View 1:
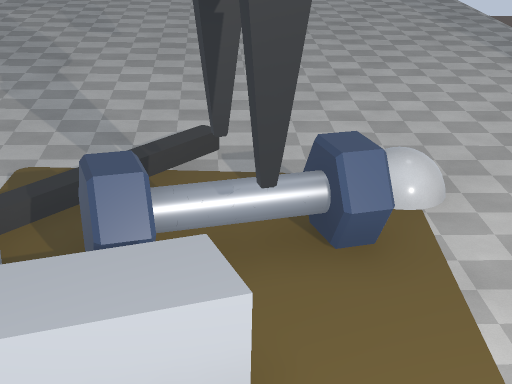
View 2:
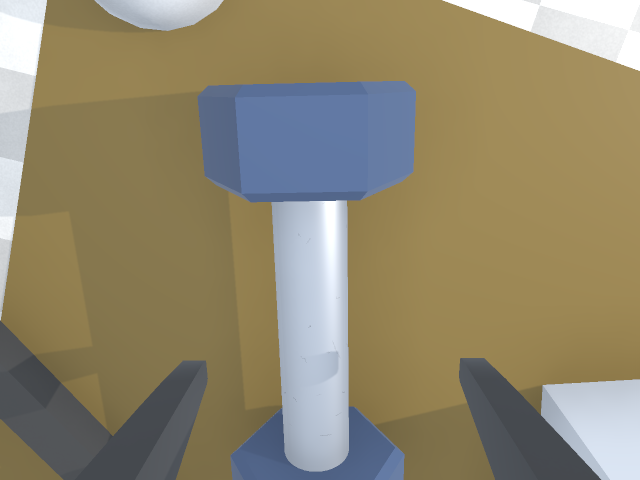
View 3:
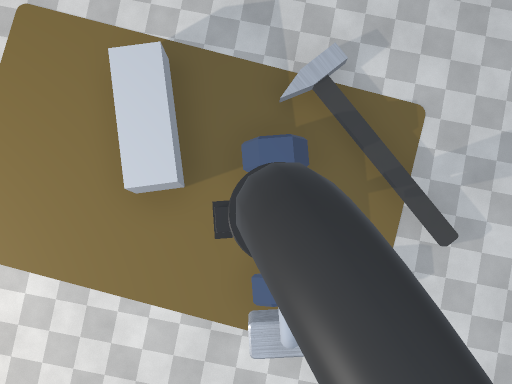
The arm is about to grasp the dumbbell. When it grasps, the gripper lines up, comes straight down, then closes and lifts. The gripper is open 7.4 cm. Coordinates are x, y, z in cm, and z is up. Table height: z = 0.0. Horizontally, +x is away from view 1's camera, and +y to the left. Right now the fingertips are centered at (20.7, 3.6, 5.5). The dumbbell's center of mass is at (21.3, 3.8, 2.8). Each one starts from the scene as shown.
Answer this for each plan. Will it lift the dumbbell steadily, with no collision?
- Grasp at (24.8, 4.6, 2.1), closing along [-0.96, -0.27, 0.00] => No
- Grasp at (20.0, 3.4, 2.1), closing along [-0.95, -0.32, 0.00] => Yes
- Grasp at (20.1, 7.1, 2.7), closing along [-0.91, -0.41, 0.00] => No
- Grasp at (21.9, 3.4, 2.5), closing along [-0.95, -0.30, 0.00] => Yes
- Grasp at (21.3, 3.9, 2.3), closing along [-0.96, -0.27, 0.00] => Yes
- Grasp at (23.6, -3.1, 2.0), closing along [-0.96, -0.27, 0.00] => No
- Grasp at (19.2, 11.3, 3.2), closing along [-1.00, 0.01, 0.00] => No
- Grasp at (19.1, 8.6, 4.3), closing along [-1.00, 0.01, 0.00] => No
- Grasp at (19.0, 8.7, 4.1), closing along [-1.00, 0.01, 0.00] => No
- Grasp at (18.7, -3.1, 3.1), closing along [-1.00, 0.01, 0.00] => No
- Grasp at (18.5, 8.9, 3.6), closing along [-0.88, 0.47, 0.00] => No
